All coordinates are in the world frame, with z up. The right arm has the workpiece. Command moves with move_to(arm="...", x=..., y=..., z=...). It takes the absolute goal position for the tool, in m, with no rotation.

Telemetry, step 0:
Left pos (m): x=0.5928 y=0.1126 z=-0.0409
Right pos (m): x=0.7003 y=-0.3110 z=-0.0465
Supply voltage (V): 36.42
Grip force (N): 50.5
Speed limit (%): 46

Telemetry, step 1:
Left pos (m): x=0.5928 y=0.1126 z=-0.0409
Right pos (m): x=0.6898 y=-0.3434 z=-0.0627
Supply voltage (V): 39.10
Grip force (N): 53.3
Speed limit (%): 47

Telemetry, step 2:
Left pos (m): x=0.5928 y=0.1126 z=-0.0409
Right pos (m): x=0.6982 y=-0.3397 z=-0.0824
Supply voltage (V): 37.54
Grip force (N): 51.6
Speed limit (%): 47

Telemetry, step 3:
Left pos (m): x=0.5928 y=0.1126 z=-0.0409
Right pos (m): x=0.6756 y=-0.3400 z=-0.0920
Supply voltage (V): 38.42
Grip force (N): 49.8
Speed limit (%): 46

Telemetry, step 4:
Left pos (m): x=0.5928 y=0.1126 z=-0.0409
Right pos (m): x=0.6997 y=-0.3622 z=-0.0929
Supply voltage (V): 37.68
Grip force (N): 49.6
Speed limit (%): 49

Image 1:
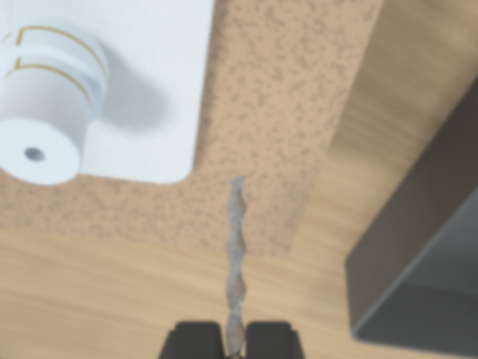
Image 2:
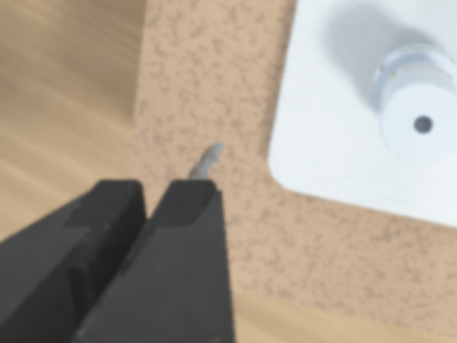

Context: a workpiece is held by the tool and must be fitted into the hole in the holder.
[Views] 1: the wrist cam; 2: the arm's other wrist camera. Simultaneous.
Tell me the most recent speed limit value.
49%
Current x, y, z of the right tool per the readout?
x=0.6997 y=-0.3622 z=-0.0929
